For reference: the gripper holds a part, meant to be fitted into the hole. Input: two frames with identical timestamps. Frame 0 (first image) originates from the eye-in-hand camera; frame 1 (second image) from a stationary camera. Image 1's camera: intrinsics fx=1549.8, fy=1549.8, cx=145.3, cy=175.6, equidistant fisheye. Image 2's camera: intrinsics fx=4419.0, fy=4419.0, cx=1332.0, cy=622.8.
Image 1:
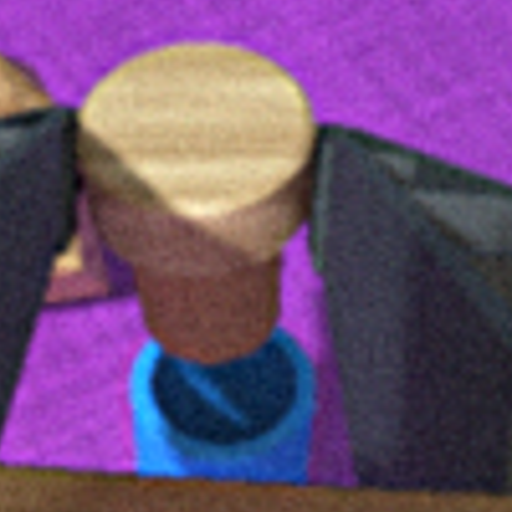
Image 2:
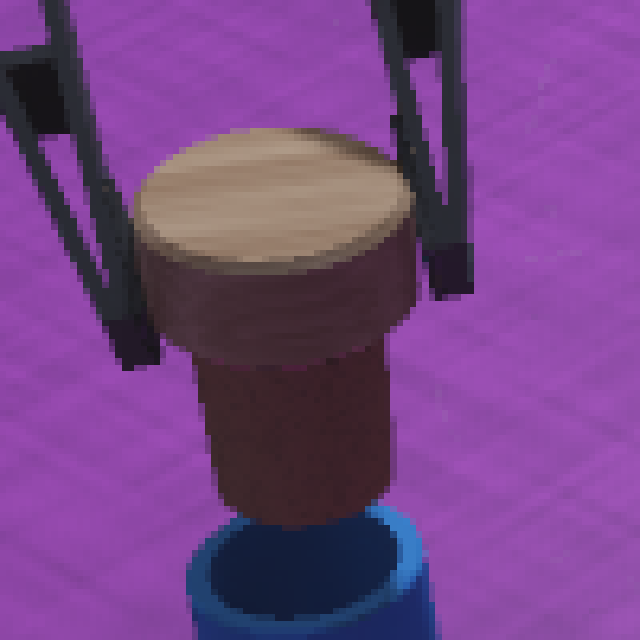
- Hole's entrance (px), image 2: (304, 561)
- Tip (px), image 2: (305, 475)
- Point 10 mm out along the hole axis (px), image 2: (288, 483)
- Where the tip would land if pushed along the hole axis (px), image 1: (211, 362)
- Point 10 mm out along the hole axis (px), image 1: (224, 337)
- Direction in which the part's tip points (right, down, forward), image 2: [-0.04, 0.80, 0.60]

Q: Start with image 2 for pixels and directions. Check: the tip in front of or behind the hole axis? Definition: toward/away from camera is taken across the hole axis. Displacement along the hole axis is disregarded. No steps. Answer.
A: In front
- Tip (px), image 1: (211, 305)
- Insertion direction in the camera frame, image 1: [0.03, 0.67, 0.74]
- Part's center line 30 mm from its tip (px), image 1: (195, 140)
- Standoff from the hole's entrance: 12.7 mm
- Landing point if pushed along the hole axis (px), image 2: (325, 574)

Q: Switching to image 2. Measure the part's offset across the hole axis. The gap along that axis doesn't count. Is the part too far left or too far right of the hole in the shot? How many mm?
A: Right, 1.8 mm

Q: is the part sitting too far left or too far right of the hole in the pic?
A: too far right

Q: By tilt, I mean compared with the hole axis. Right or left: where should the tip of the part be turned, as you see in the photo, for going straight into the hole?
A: right

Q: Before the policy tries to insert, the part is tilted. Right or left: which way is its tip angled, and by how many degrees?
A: Left, 3 degrees
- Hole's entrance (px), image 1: (223, 381)

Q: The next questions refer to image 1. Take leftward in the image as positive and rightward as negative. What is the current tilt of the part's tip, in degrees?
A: -3°
